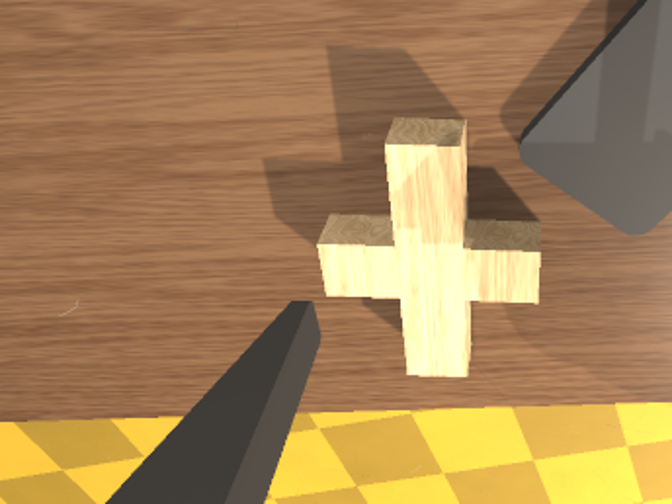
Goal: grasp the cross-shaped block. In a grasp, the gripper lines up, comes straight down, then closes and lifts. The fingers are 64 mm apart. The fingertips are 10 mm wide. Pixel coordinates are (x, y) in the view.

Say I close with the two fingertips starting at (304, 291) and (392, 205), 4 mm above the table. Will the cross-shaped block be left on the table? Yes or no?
Yes
